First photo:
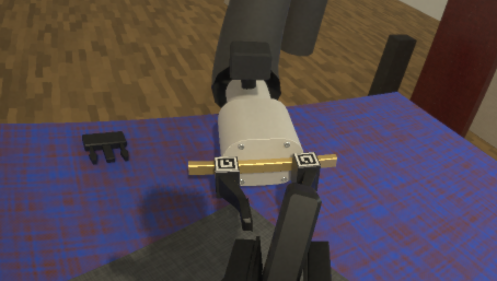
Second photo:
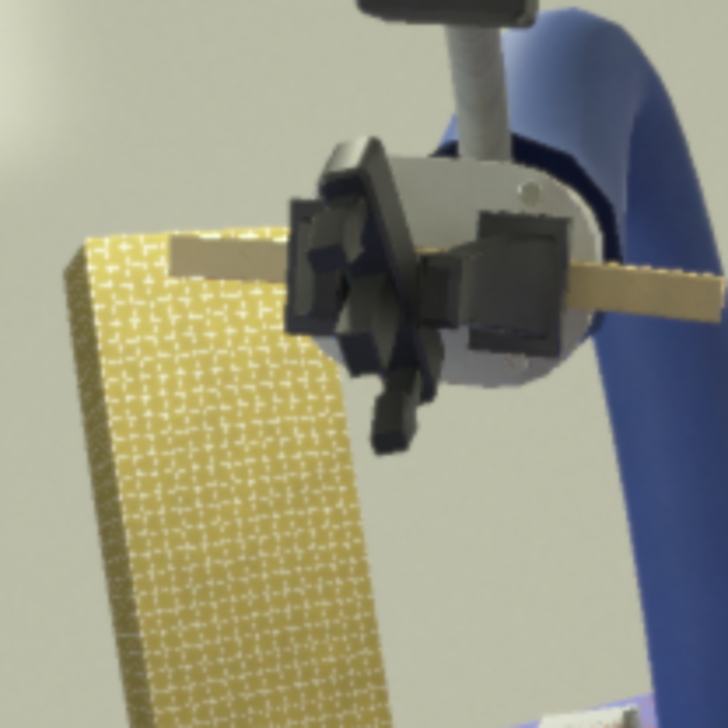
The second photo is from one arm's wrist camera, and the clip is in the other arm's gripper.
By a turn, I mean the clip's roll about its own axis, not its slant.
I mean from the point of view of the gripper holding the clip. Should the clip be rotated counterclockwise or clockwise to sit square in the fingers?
Counterclockwise
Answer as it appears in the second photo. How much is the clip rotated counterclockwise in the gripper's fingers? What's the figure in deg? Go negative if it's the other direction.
15.5
